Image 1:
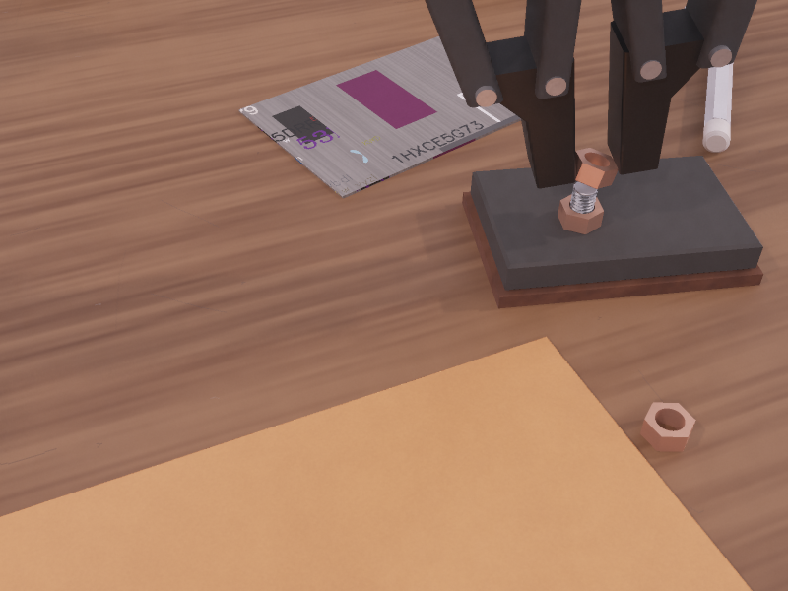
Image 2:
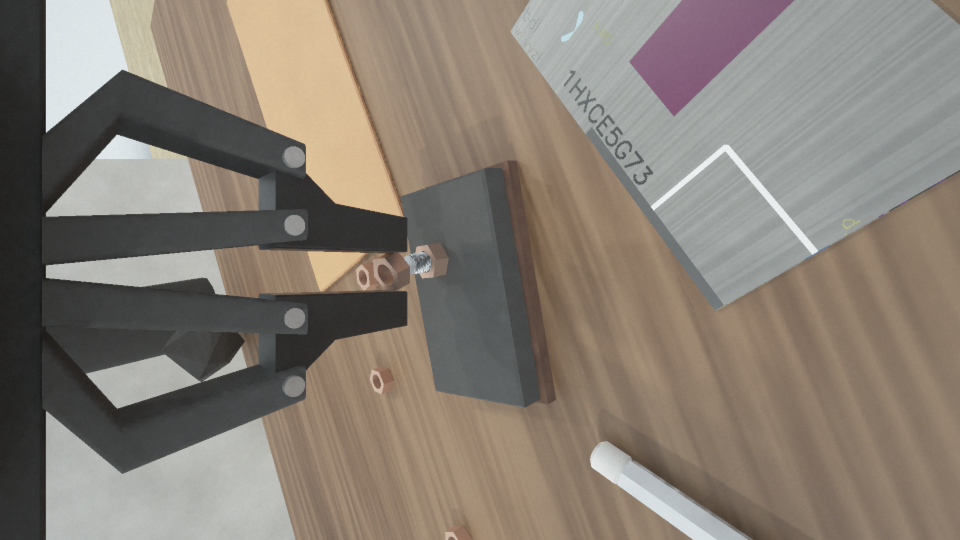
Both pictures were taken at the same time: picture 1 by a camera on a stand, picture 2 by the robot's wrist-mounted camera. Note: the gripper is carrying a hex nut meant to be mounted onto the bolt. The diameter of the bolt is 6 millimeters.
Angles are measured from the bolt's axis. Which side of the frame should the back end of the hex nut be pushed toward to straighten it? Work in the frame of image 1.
Left
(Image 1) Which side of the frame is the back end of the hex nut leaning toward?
Right
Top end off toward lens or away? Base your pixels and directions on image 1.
away
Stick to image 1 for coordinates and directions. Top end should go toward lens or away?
toward
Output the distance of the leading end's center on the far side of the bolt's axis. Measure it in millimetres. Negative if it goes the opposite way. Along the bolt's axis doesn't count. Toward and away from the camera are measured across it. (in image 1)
0
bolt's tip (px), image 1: (585, 187)
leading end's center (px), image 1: (589, 177)
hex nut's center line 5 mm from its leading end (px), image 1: (597, 159)
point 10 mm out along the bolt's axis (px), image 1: (592, 153)
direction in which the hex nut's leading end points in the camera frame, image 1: [-0.26, 0.77, 0.58]
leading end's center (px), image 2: (398, 267)
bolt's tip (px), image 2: (409, 264)
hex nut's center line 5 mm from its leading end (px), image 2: (385, 274)
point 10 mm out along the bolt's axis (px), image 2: (379, 270)
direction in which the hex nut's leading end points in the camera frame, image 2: [0.62, -0.40, 0.68]
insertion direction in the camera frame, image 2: [0.72, -0.17, 0.67]
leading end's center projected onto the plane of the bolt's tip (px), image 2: (408, 265)
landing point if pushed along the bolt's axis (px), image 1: (587, 188)
